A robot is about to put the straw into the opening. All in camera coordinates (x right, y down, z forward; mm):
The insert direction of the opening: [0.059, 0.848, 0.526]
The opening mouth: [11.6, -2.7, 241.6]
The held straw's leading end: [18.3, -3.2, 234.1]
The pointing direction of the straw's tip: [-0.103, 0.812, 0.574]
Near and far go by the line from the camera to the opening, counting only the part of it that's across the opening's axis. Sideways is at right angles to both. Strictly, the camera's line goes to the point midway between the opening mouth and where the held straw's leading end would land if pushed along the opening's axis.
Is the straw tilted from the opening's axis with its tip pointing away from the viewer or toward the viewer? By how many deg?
3 deg away
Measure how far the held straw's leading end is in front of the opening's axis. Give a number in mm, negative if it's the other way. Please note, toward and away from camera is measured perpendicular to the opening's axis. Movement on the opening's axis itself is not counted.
5.8
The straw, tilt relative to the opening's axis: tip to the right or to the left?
Left
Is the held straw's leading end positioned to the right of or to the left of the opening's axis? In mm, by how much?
7.2 mm right
